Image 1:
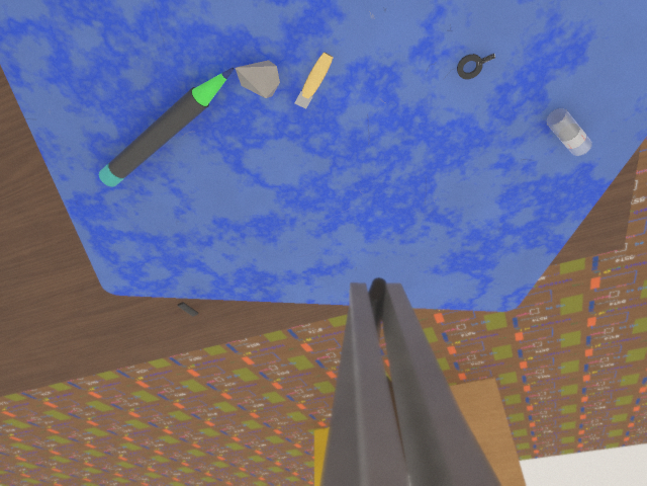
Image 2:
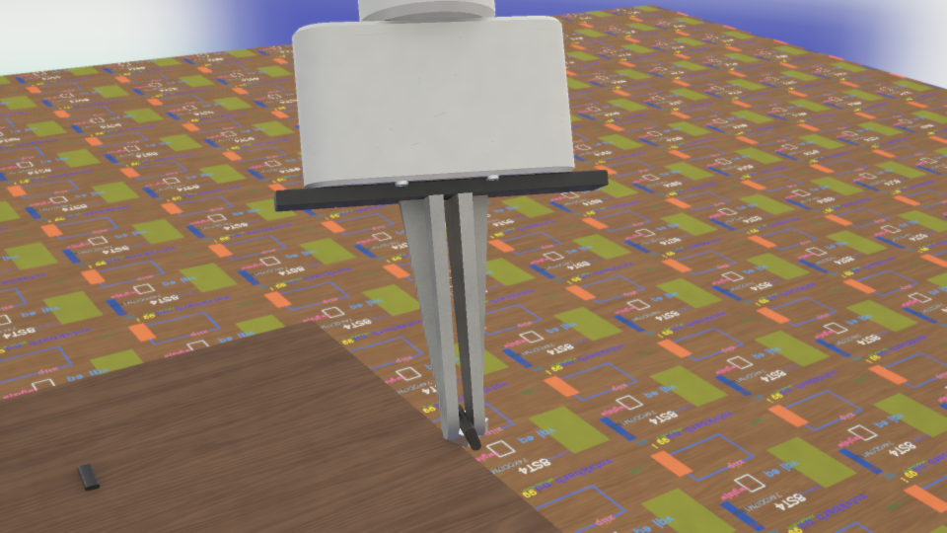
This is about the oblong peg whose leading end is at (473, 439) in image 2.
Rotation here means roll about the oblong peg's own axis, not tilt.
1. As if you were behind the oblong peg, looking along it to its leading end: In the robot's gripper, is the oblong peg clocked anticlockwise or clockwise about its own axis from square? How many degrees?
clockwise, 18°
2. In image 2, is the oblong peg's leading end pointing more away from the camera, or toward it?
toward
